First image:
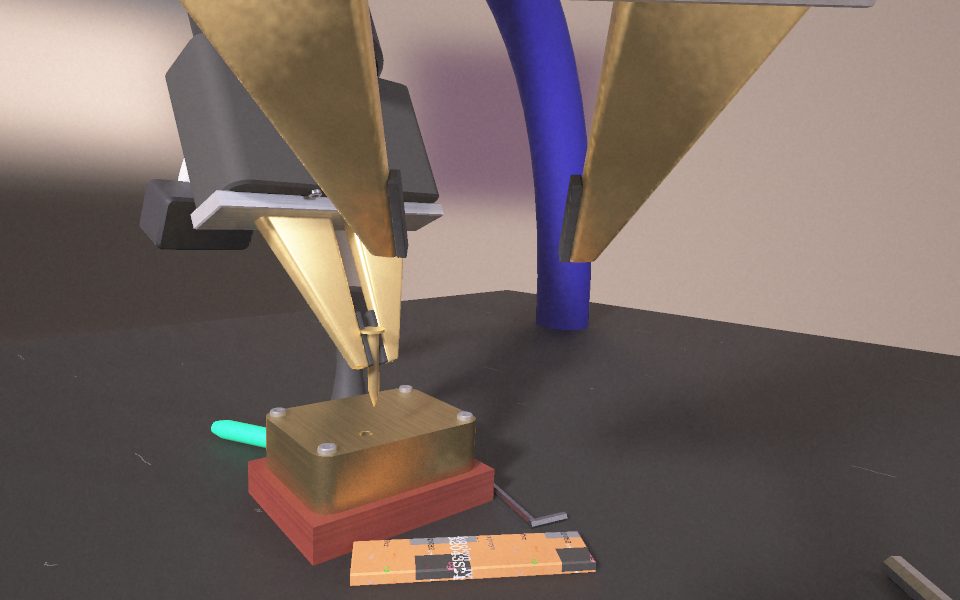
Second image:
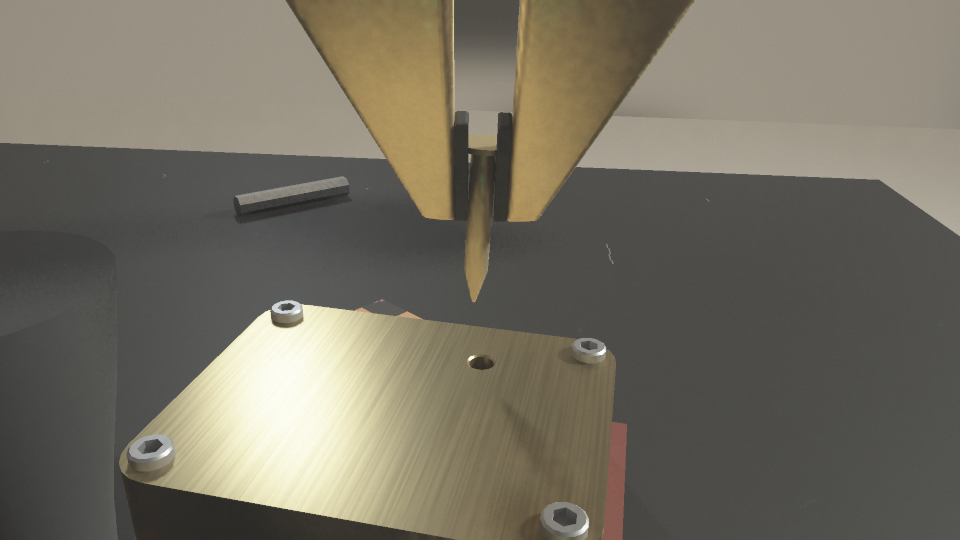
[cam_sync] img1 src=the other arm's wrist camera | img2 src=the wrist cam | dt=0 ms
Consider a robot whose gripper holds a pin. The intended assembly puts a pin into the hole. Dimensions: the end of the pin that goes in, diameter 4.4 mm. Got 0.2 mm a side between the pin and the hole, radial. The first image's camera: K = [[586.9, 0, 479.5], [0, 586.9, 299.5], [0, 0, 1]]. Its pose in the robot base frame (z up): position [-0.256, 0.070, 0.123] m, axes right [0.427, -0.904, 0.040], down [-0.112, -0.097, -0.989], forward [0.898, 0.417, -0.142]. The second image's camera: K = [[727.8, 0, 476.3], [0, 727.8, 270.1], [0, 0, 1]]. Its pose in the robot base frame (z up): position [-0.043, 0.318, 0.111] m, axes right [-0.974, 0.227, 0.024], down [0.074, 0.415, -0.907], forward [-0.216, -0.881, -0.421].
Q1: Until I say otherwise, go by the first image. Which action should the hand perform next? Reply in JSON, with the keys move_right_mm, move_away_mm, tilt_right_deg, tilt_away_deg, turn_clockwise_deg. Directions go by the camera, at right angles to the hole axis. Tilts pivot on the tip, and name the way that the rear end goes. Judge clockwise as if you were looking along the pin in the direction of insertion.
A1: {"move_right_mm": -3.3, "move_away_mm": 1.1, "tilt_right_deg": 2, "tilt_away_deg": 1, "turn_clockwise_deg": 0}
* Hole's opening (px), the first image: [365, 433]
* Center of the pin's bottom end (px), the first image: [374, 406]
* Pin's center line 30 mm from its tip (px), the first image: [372, 331]
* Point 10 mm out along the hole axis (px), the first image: [365, 408]
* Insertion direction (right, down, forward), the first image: [-0.04, 0.99, 0.14]
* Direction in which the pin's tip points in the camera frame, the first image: [-0.01, 0.99, 0.16]
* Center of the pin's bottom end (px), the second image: [473, 301]
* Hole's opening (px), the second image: [481, 362]
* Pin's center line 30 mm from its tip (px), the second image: [484, 146]
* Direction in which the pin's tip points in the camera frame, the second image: [-0.06, 0.90, 0.43]
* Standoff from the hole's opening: 11.5 mm
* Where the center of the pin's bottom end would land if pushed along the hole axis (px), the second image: [472, 353]
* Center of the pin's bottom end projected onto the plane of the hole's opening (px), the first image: [373, 434]

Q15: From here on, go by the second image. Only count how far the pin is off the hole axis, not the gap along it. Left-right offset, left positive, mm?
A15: 1.8 mm
